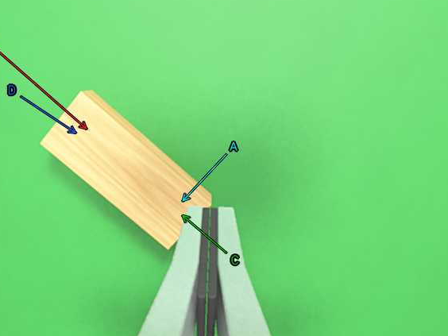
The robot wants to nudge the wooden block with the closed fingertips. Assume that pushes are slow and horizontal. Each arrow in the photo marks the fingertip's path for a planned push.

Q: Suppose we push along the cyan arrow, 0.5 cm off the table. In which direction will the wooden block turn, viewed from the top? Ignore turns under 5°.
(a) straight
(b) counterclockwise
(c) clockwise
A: c
